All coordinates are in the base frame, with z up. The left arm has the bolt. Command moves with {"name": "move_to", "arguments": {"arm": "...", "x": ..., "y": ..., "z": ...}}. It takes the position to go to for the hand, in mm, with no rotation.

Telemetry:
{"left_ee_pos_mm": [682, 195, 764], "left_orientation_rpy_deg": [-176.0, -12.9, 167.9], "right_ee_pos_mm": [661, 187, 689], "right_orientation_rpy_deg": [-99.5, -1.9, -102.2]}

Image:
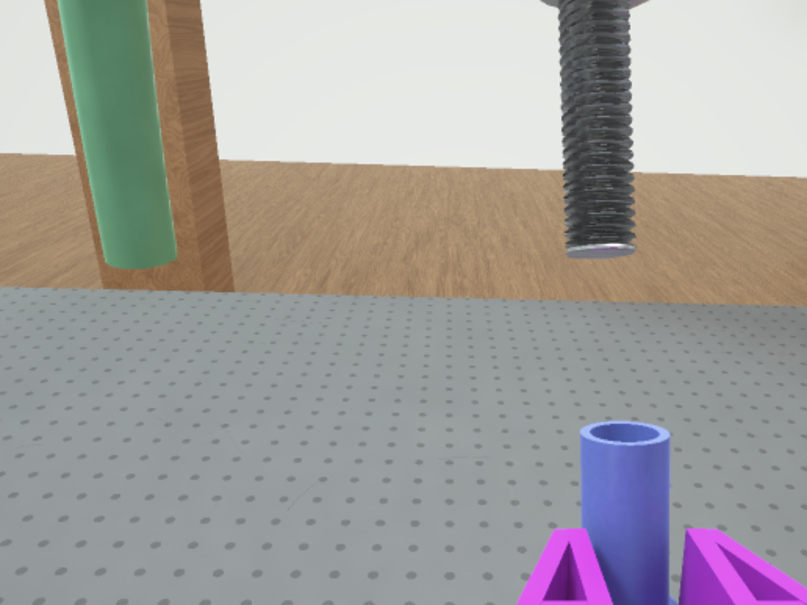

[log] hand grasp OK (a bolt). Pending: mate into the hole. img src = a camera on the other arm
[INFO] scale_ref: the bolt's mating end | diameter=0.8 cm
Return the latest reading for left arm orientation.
[-176.0, -12.9, 167.9]
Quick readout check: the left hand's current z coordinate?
764 mm
